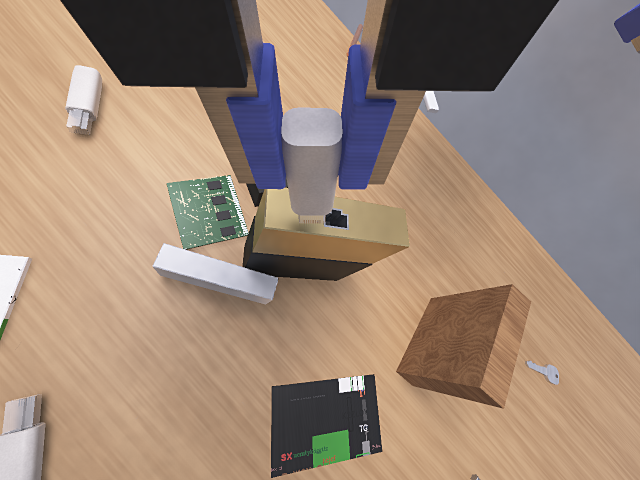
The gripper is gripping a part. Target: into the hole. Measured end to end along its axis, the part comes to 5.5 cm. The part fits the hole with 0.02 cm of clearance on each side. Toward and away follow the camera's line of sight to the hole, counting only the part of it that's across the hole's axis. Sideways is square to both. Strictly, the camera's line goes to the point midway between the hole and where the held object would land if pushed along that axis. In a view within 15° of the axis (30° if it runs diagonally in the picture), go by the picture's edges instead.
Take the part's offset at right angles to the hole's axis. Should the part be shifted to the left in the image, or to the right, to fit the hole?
It should be shifted to the right.
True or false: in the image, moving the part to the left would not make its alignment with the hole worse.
False
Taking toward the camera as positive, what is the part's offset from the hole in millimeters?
14 mm
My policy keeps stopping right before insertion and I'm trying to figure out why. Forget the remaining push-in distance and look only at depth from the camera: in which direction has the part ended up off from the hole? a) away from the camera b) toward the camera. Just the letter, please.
b
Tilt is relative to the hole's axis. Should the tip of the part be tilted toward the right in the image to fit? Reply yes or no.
no
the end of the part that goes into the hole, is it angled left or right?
right
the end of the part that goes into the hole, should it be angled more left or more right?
left
